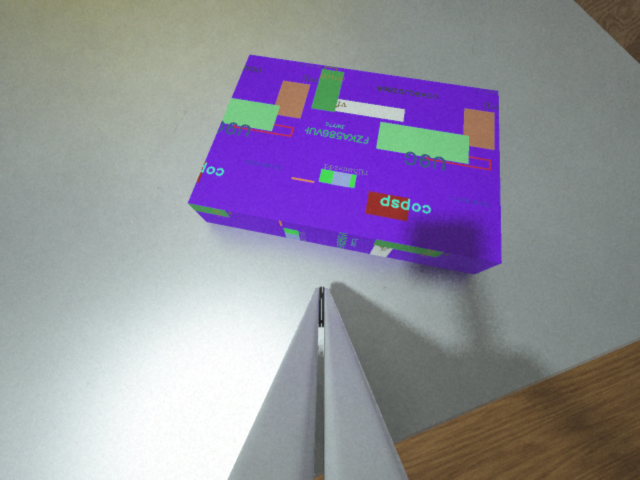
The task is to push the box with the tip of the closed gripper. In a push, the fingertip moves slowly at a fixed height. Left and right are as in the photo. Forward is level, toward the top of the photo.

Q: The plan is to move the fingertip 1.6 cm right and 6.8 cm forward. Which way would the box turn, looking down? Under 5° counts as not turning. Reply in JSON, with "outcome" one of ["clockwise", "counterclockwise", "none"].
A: {"outcome": "none"}
